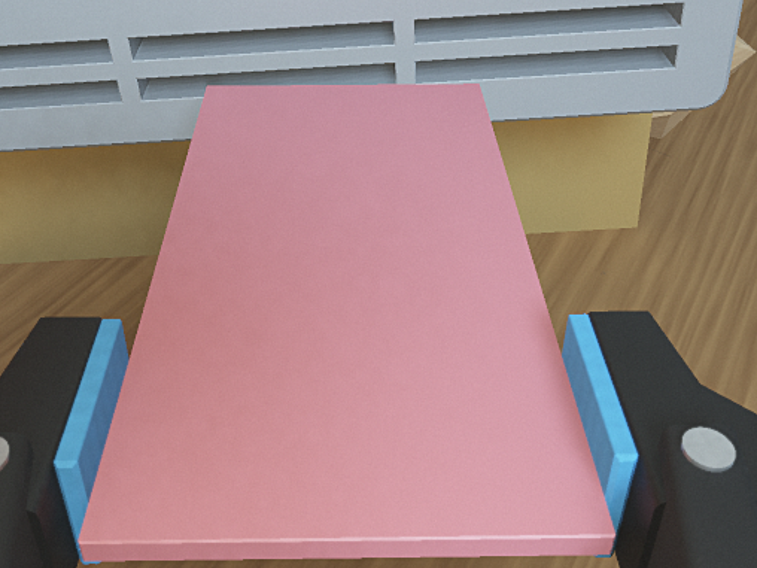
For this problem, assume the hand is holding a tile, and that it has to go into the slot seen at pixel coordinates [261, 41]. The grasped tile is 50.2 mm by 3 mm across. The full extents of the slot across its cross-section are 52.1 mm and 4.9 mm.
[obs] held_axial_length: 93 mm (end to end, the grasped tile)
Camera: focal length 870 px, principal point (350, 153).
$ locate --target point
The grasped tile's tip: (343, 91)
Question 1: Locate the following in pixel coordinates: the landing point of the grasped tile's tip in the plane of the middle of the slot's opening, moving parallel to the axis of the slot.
(342, 58)
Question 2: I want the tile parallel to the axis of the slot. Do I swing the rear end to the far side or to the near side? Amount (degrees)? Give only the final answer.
0°
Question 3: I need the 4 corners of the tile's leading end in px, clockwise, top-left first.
(206, 85), (479, 83), (478, 97), (208, 100)
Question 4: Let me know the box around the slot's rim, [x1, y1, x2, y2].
[127, 21, 394, 61]
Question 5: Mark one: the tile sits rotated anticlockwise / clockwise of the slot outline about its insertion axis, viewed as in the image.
clockwise
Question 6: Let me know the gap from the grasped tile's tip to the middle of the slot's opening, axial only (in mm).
14.1
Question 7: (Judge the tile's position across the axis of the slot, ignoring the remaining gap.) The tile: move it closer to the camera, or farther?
Closer
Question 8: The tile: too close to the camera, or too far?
Too far
